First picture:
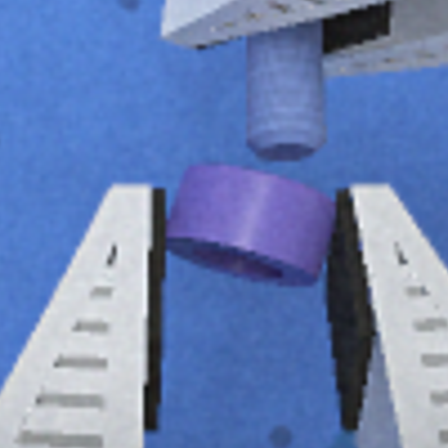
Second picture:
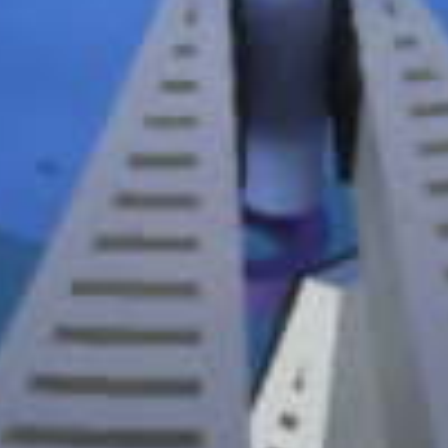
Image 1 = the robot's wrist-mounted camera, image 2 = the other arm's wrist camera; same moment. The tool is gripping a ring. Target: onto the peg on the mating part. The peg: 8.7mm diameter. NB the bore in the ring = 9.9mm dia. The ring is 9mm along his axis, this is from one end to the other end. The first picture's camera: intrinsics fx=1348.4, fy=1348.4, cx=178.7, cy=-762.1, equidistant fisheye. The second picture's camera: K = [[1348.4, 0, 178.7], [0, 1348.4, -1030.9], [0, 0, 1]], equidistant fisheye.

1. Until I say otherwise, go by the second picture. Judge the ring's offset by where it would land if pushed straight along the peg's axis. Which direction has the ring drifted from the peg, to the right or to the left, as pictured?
It has drifted to the left.

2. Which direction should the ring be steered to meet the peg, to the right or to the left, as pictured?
It should be steered to the right.

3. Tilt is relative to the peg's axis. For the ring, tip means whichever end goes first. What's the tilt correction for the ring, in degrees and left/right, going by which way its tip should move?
11° left

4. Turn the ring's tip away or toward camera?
away

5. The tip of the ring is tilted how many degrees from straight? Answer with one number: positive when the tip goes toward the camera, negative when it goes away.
+13°

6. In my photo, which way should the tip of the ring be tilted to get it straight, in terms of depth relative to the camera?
Away from the camera
